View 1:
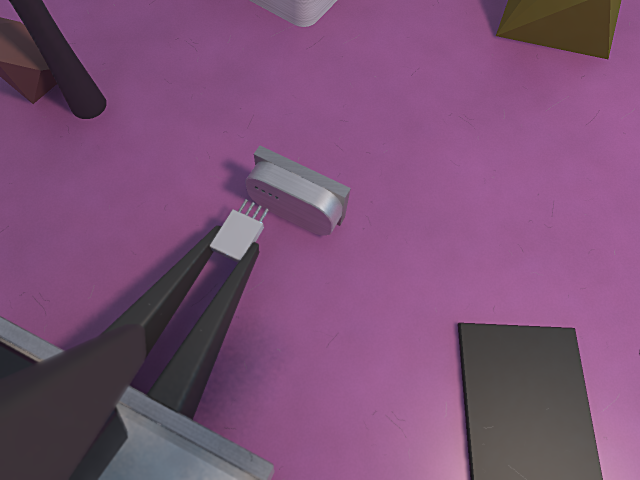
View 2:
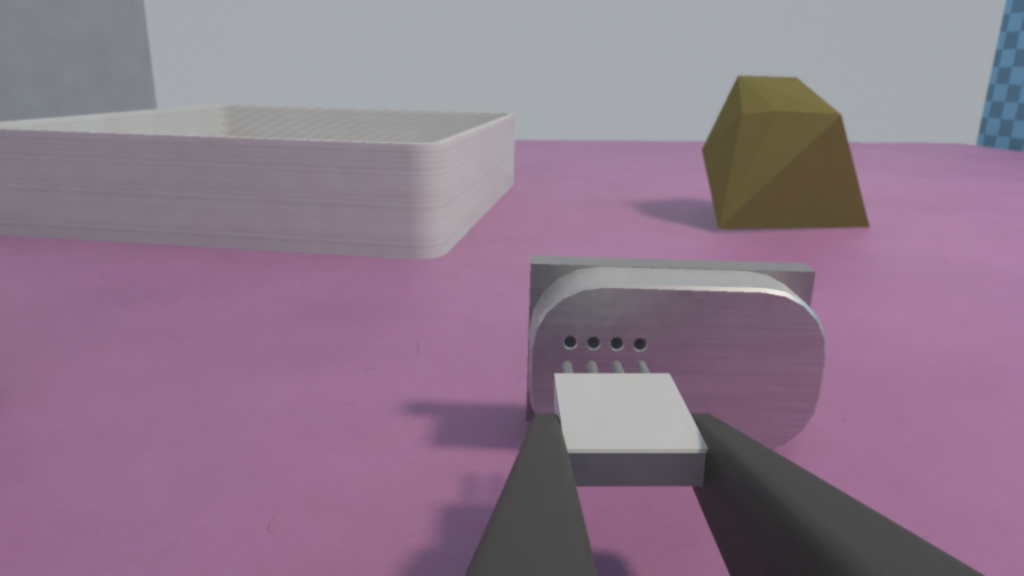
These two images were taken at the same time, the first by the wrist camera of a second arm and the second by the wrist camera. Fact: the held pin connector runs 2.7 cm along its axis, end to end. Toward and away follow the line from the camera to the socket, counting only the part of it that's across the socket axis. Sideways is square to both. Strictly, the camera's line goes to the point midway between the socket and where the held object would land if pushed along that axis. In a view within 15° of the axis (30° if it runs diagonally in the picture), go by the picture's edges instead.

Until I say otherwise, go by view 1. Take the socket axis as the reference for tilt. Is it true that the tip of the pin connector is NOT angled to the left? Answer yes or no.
no
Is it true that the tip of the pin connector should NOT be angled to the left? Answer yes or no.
yes
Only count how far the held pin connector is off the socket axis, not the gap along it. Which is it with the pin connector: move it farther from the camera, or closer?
Move it closer to the camera, 0.8 mm.
